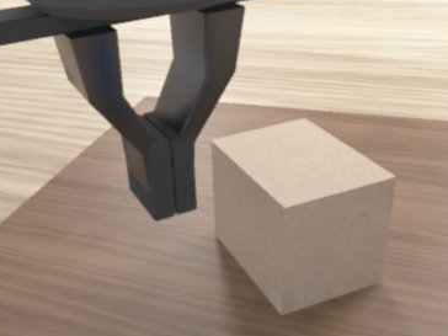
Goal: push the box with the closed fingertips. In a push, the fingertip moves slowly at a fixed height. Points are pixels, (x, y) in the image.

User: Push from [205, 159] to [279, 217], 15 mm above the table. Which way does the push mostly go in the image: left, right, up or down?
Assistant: right

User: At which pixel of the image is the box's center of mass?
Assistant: [293, 209]

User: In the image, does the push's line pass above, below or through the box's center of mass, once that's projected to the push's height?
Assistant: Through it

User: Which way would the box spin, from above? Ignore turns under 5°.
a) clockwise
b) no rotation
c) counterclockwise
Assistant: b
